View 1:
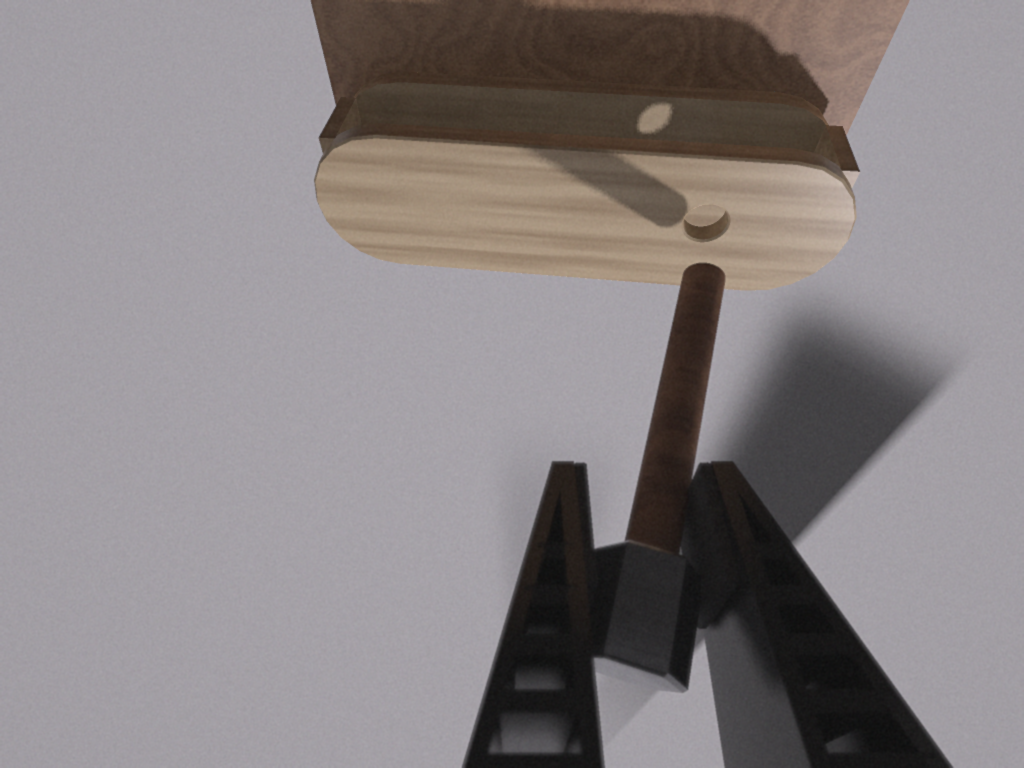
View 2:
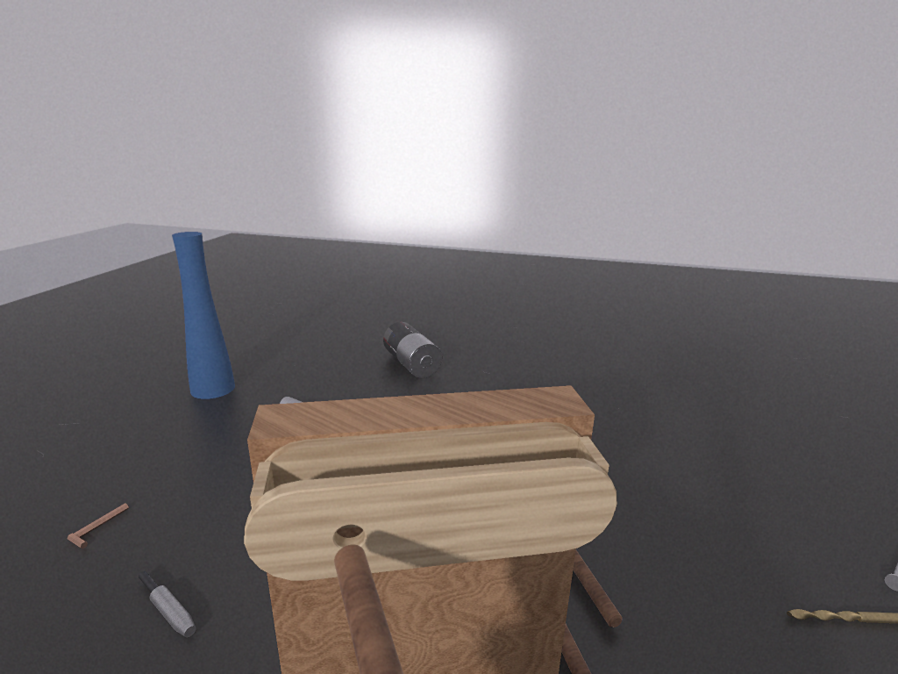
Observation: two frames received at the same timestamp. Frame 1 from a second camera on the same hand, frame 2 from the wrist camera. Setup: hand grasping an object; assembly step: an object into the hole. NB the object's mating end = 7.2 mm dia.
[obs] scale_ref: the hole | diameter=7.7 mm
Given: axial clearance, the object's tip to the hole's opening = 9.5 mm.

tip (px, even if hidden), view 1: (704, 273)
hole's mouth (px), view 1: (705, 223)
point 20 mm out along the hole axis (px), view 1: (714, 303)
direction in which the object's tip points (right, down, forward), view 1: [0.30, -0.81, 0.50]
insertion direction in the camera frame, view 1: [0.12, -0.79, 0.60]
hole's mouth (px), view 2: (349, 537)
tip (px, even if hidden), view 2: (349, 555)
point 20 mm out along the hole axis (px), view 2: (349, 603)
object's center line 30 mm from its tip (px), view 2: (377, 660)
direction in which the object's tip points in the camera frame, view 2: [-0.35, -0.28, 0.90]
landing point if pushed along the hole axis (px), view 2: (349, 527)
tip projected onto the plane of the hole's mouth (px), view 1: (700, 238)
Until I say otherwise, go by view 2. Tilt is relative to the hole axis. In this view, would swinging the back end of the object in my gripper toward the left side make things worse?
No
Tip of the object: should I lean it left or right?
Right.
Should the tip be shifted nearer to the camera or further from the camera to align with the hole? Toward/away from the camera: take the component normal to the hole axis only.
further
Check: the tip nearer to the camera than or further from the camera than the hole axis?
nearer
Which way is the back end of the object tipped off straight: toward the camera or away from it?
The back end is tipped toward the camera.
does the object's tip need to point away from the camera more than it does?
no
